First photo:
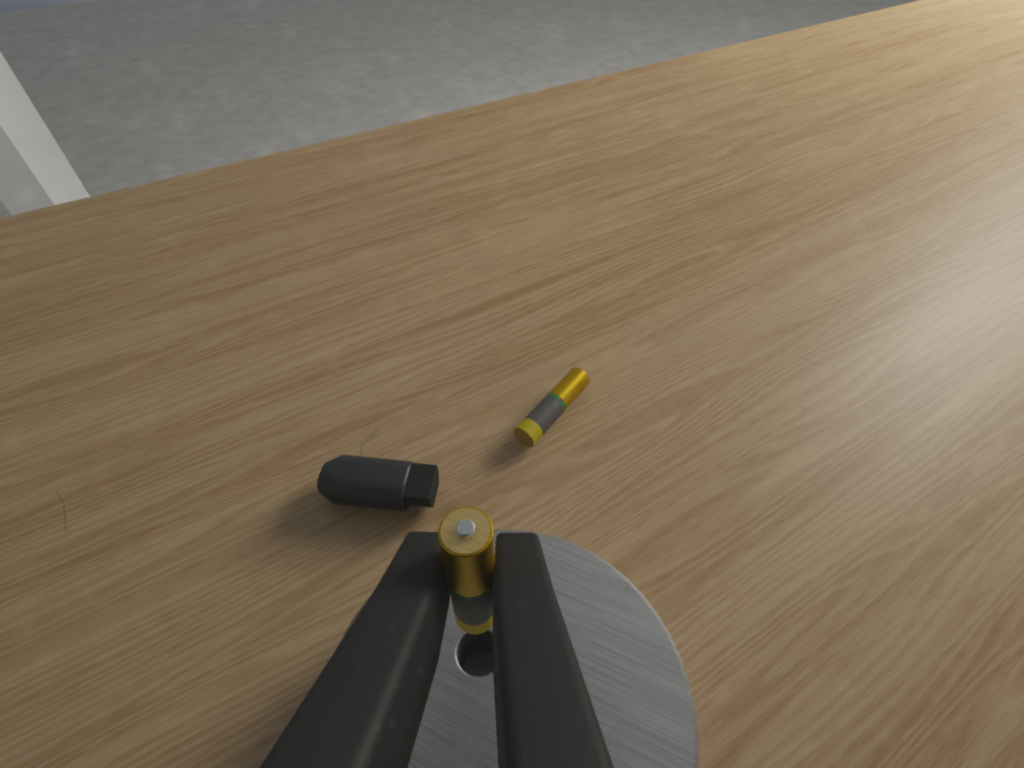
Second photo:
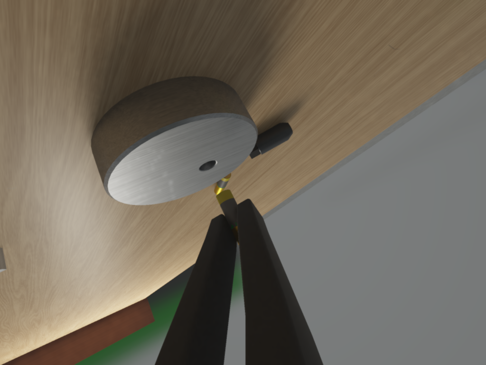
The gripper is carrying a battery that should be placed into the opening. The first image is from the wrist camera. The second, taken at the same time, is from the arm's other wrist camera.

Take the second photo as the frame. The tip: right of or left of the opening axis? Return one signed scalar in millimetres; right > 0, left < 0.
1.0
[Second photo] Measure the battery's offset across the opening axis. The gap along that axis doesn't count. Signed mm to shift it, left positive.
1.0 mm
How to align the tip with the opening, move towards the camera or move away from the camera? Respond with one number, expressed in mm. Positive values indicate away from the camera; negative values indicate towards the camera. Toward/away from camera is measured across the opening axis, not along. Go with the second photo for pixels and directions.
-2.9
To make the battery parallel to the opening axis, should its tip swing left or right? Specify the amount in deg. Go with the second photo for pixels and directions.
0°
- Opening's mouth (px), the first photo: (478, 651)
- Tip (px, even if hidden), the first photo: (475, 612)
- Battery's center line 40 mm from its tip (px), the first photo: (466, 539)
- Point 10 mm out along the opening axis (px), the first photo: (477, 639)
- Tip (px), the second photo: (222, 193)
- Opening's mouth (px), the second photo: (208, 165)
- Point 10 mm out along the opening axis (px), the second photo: (214, 178)
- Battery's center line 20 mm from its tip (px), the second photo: (236, 220)
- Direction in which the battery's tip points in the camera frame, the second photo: [-0.44, -0.85, 0.28]
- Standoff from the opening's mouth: 20.7 mm
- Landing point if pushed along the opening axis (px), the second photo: (210, 166)
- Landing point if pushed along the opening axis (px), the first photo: (479, 639)
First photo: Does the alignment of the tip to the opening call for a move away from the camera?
No
